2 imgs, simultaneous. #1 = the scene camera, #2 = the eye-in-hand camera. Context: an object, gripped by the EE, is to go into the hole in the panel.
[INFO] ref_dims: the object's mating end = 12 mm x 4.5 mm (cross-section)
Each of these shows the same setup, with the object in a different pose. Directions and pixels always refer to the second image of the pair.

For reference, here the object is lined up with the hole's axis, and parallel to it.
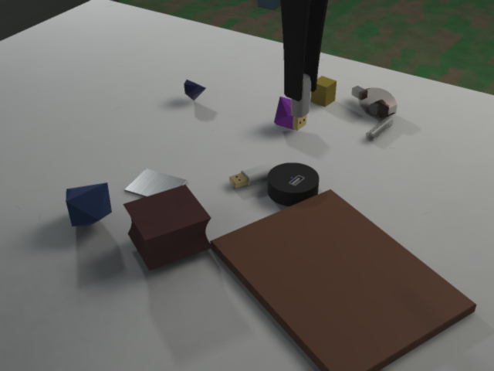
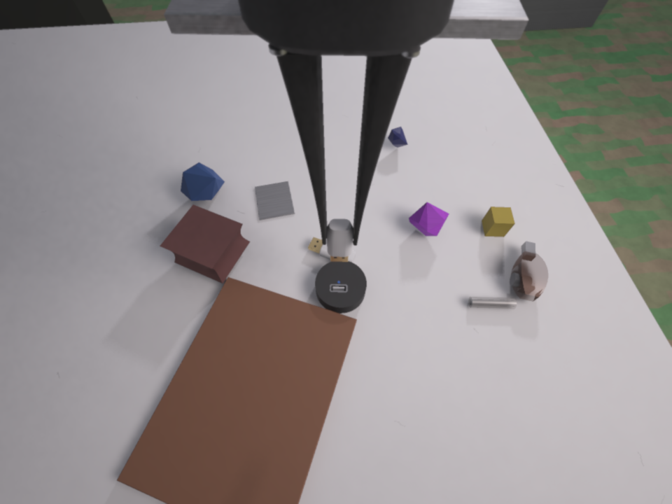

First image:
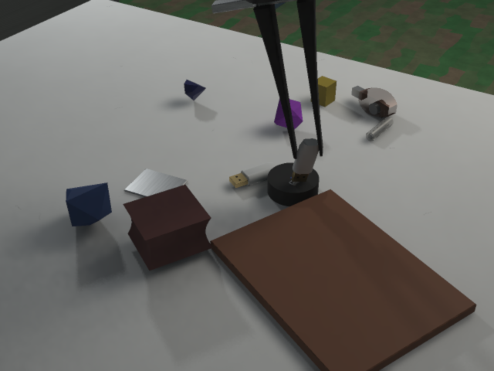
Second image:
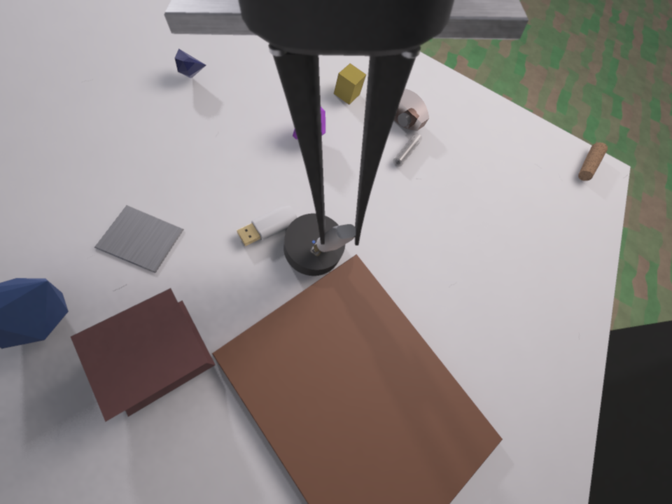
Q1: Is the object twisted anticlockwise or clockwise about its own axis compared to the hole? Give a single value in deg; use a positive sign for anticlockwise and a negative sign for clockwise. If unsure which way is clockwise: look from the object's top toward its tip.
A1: -37.4
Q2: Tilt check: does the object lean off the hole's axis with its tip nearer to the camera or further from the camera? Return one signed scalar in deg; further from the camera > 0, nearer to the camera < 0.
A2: 4.0
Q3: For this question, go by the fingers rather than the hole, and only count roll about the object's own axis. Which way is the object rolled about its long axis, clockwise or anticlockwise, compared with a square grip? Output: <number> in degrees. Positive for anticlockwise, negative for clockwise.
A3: 16.9
